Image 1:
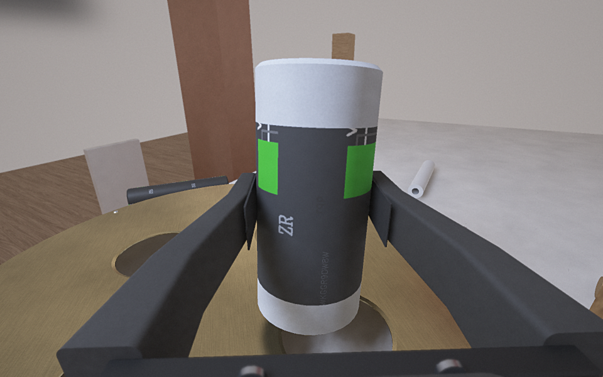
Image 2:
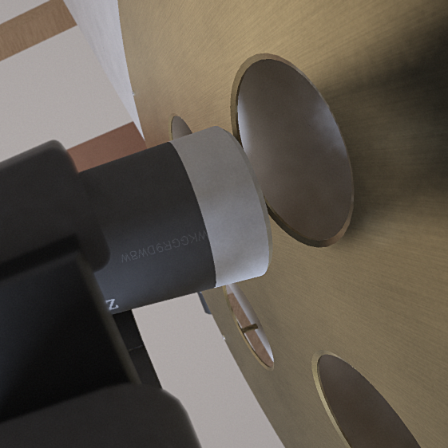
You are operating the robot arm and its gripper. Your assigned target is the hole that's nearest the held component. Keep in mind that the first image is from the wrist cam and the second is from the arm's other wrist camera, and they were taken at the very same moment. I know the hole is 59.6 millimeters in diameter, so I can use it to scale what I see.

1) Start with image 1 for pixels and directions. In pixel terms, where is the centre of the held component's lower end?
(308, 300)
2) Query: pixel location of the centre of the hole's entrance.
(336, 329)
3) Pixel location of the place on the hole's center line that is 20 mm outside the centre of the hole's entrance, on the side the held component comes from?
(337, 301)
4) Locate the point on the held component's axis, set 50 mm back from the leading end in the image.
(311, 217)
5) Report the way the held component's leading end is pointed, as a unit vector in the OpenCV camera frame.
[-0.03, 0.96, 0.28]
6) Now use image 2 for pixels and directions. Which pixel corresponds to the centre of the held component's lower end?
(239, 199)
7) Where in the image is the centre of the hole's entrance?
(279, 155)
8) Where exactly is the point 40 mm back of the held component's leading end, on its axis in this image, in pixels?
(133, 231)
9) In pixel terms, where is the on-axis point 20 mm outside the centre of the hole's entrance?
(218, 179)
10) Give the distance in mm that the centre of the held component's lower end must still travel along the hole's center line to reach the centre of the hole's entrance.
11 mm
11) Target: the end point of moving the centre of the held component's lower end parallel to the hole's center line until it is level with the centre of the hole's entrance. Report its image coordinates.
(269, 188)
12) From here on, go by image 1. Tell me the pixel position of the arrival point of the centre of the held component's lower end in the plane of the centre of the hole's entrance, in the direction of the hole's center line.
(308, 314)
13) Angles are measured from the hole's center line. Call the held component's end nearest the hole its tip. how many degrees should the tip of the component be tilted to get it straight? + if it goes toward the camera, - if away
-6°
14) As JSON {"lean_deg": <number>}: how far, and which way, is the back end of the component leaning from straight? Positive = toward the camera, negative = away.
{"lean_deg": -6}
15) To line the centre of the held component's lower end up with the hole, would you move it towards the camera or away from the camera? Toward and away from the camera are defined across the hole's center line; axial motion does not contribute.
towards
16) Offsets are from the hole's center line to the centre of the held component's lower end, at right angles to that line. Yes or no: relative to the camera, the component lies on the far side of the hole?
Yes
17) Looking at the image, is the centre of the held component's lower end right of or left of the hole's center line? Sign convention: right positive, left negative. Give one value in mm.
-16
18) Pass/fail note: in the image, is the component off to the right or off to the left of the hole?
Off to the left
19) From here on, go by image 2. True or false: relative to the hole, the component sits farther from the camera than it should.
True
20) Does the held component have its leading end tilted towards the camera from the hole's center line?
yes
